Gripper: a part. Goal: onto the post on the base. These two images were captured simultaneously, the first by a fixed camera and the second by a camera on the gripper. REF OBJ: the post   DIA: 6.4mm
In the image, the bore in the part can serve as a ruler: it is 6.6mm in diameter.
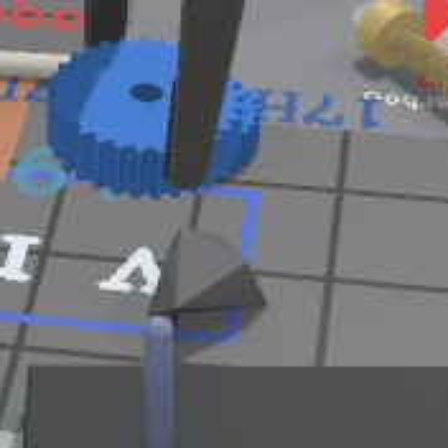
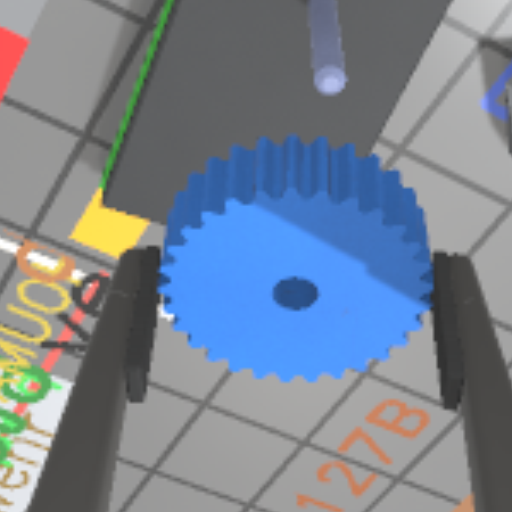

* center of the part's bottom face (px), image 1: (142, 139)
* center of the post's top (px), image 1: (158, 321)
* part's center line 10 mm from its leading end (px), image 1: (145, 99)
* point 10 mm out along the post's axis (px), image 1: (157, 286)
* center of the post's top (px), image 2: (330, 84)
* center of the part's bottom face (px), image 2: (296, 237)
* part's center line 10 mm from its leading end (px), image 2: (295, 285)
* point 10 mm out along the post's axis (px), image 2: (333, 110)
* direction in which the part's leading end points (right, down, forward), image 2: [0.03, -0.64, 0.77]
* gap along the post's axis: 58 mm
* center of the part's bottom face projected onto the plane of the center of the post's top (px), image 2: (288, 55)
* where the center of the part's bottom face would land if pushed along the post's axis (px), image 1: (144, 352)

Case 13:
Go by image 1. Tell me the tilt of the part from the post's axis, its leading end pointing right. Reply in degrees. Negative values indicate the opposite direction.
-4.9

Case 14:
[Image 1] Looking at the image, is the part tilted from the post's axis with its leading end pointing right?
no

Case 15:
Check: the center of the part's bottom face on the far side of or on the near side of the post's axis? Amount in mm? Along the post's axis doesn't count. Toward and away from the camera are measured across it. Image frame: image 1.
near side, 10 mm

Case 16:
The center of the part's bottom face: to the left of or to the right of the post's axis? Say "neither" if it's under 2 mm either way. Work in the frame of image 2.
left
